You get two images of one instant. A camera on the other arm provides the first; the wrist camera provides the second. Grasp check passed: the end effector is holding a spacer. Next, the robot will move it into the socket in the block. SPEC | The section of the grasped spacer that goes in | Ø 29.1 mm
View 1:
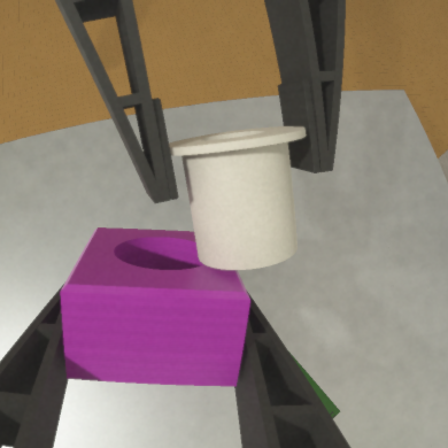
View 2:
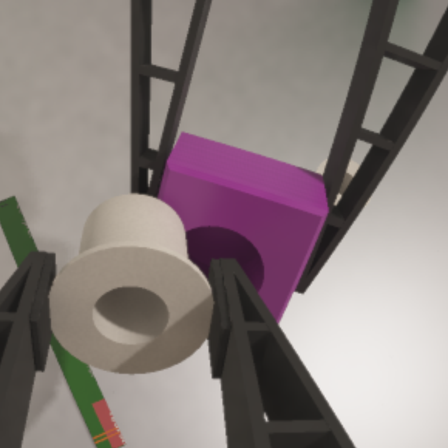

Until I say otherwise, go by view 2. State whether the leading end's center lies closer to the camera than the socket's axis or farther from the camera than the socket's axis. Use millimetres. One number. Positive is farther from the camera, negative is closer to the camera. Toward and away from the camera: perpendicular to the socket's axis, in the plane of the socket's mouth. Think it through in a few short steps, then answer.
View 2: leading end at (133, 239), socket at (213, 271)
View 1: leading end at (247, 250), socket at (163, 251)
Let g be the gap along the axis, d the offset away from view 2's camera, and s the offset to the right in view 2
s ≈ -24.4 mm
In view 2 it looks -4.1 mm out along the axis: 0.55 g + 0.83 d + 0.12 s = -4.1
In view 1 it looks 1.8 mm out along the axis: 0.95 g + 0.33 d + 0.01 s = 1.8
Solving: g = 3.4 mm, d = -3.7 mm
=> -3.7
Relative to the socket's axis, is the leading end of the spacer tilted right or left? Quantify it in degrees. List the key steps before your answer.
Leading end at (133, 239)
30 mm back along its center line: (131, 308)
If it were straight, that would be at (103, 301)
The difference has a component of 27.9 px right
At about 4.21 px/mm, that's 27.9 / 4.21 = 6.6 mm
Its rear end leans asin(6.6 / 30) = 13° that way, so its leading end points left
=> 13 degrees left
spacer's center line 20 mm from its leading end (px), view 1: (239, 182)
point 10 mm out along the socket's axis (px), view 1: (165, 219)
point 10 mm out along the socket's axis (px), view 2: (208, 291)
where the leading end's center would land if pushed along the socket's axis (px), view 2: (136, 233)
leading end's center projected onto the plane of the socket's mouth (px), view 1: (246, 260)
